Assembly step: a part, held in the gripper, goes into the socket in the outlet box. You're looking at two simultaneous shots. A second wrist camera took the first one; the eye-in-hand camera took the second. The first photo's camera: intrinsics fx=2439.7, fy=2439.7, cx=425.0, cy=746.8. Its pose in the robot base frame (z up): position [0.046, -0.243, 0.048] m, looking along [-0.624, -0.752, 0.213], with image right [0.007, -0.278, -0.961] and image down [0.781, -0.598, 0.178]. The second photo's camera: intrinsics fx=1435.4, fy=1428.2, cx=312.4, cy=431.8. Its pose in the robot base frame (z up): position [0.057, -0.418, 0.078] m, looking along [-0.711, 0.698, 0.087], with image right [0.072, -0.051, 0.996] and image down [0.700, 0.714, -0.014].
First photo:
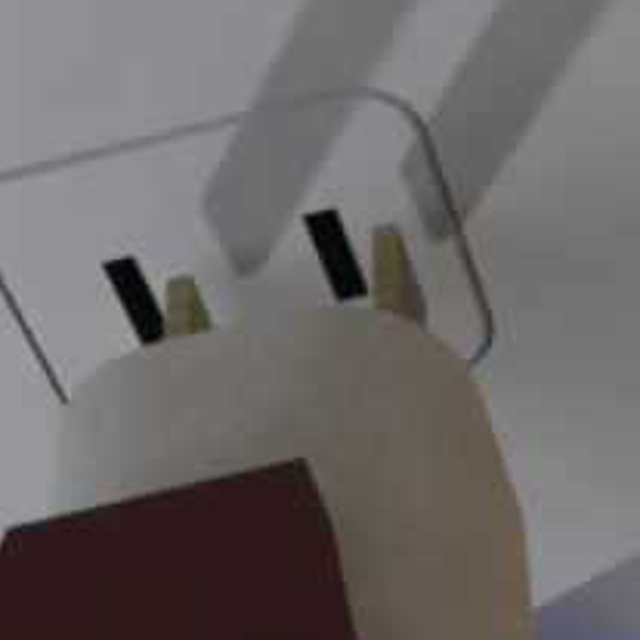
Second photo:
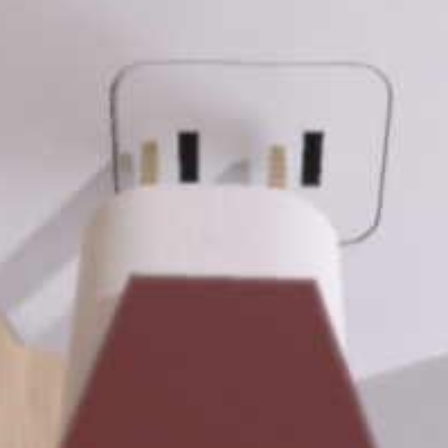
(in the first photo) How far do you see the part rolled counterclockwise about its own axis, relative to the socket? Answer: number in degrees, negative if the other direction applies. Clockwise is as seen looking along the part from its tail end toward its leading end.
0

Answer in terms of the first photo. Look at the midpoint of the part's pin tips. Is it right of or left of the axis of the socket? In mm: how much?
right, 3.7 mm

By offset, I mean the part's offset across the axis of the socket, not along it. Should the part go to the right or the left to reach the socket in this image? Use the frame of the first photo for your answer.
The left

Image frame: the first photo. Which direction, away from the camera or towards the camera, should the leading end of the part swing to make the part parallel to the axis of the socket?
towards

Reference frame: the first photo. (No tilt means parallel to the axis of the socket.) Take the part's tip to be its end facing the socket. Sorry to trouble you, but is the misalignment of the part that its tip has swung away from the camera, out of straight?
Yes

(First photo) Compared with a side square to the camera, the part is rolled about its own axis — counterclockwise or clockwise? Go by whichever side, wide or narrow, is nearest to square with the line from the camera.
counterclockwise

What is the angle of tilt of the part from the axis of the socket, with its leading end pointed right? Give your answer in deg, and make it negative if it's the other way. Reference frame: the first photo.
-1

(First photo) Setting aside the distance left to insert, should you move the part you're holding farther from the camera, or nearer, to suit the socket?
Farther

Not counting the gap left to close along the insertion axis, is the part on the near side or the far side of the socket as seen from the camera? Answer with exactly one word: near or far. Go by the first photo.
near
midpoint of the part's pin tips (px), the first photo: (297, 288)
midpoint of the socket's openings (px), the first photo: (236, 279)
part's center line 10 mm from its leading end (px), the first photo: (296, 395)
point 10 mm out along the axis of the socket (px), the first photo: (228, 392)
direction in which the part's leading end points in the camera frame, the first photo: [-0.03, -0.74, 0.67]
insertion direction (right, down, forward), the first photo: [0.00, -0.78, 0.63]
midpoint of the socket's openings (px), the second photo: (250, 159)
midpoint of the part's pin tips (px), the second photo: (213, 166)
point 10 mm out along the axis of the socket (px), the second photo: (254, 217)
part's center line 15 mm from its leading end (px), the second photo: (211, 262)
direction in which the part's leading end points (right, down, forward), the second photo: [-0.03, -0.74, 0.67]
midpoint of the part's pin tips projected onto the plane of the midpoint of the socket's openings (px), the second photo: (213, 156)
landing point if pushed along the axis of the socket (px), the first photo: (298, 269)

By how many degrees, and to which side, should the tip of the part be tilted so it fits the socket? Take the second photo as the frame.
2° to the left

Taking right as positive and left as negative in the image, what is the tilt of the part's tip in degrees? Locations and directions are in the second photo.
2°

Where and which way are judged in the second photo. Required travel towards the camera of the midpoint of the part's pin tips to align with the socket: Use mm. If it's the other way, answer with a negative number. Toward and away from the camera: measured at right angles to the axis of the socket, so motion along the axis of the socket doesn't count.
-0.6
